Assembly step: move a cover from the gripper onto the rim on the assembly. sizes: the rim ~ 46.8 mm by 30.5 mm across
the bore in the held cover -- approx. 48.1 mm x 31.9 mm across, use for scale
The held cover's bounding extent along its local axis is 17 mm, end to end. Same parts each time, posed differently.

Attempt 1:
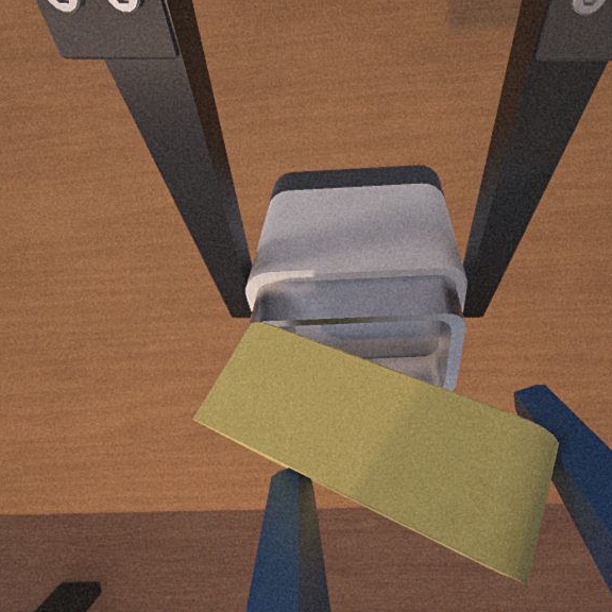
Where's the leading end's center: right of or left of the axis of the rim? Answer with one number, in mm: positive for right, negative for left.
7

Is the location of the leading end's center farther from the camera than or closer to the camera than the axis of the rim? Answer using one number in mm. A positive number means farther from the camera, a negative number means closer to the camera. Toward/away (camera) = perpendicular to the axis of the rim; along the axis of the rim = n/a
-13

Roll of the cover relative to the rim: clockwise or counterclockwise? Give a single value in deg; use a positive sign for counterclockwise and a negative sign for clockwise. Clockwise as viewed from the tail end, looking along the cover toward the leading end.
2

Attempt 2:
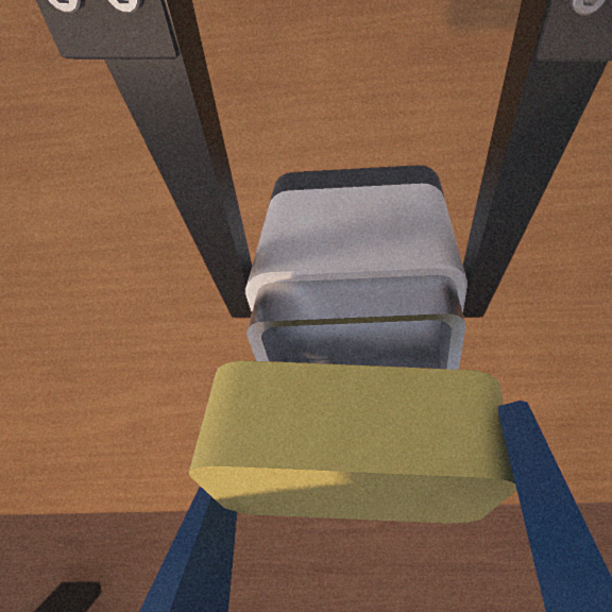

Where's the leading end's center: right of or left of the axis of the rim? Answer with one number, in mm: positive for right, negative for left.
0

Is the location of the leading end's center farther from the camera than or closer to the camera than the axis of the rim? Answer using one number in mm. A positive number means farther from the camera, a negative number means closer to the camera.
-4

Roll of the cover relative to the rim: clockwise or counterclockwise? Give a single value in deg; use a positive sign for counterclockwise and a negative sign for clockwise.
-5

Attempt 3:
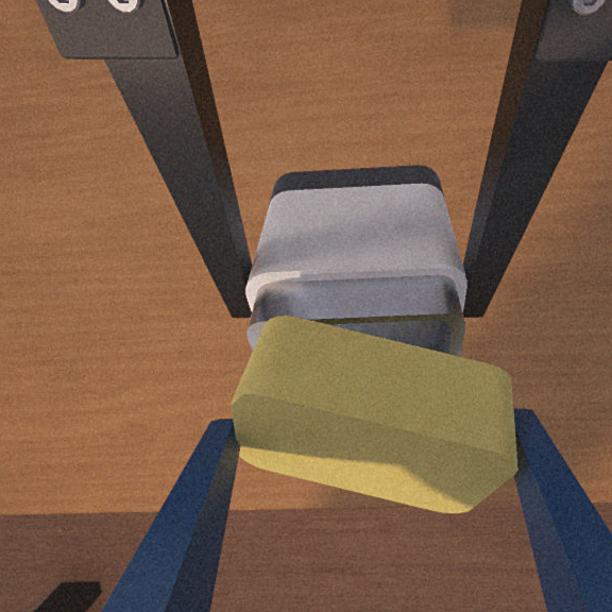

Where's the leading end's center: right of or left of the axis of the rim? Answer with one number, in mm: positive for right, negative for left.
4

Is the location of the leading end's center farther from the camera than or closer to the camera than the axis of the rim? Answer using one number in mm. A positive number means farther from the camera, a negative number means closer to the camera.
0

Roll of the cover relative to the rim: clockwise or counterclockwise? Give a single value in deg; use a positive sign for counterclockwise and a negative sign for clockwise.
-13

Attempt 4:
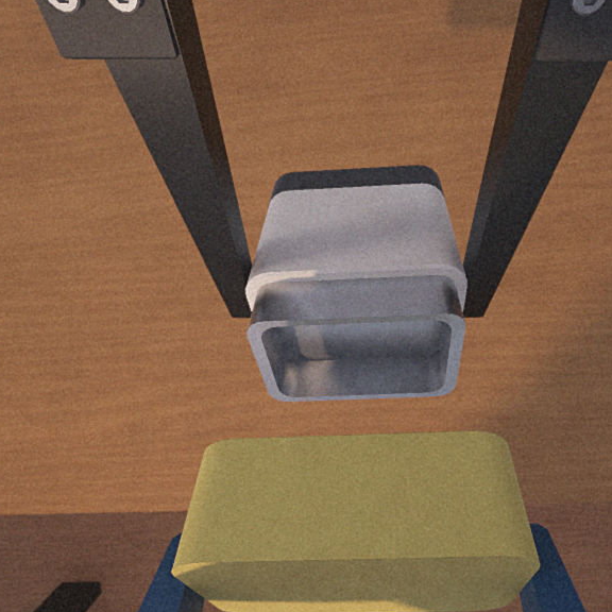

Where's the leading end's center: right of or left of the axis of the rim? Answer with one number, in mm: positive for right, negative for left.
0

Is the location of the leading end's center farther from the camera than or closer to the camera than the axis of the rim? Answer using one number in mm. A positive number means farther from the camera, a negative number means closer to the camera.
0

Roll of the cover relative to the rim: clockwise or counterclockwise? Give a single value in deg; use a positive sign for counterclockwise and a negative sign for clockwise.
0

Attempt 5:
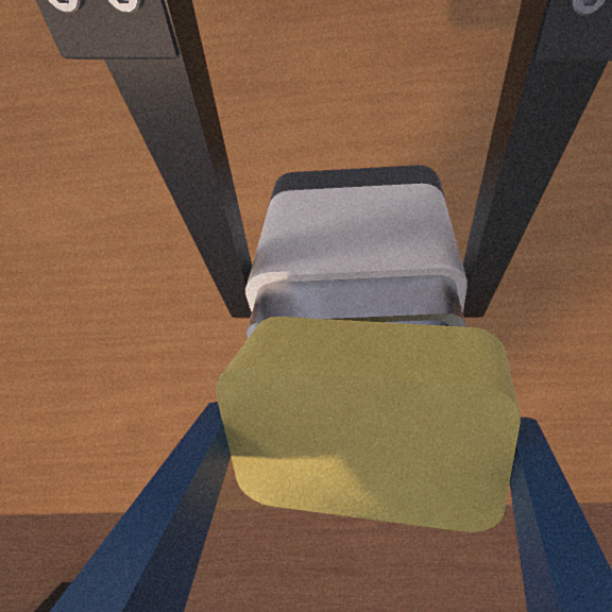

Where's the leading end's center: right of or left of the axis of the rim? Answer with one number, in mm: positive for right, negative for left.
4

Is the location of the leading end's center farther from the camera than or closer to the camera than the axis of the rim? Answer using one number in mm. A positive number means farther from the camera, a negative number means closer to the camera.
-2

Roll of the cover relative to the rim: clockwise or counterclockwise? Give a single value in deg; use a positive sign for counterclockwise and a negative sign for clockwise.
0
